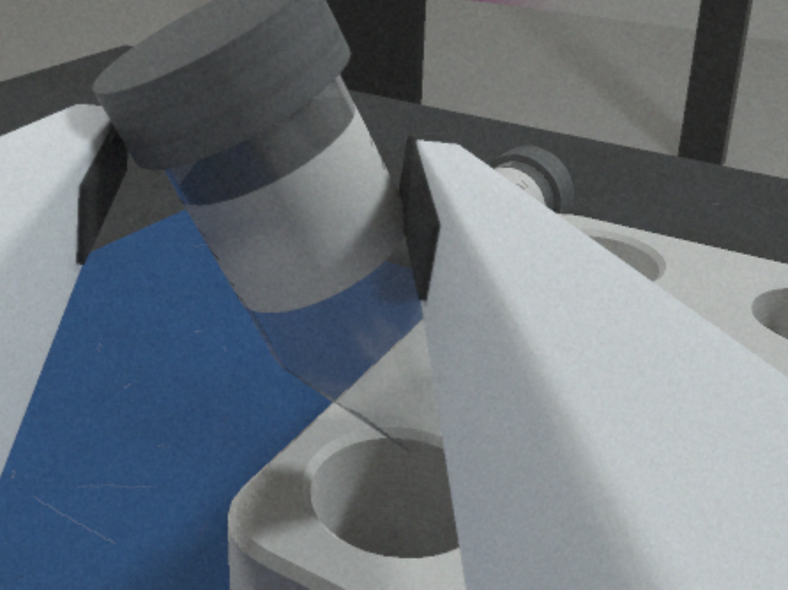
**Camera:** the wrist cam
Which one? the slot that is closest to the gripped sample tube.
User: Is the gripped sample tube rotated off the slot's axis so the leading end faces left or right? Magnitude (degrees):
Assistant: 26° right

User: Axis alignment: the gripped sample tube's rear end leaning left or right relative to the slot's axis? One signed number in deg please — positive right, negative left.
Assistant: -26

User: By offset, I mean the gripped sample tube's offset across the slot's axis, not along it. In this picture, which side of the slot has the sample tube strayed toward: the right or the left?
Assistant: It has strayed toward the right.

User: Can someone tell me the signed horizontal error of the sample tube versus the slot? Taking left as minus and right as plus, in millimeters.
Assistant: +3.1 mm

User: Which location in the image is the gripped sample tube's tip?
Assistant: [421, 435]

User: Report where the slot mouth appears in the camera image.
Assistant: [399, 486]

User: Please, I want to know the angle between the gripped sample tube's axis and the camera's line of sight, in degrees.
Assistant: 54

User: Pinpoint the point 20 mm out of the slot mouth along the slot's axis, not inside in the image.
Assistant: [403, 384]

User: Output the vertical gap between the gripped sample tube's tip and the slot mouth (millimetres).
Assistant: 10.5

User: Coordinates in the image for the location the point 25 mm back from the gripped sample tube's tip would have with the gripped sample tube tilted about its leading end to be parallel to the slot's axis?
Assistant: [428, 299]

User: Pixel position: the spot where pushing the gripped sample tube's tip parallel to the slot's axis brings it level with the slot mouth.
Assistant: [418, 488]
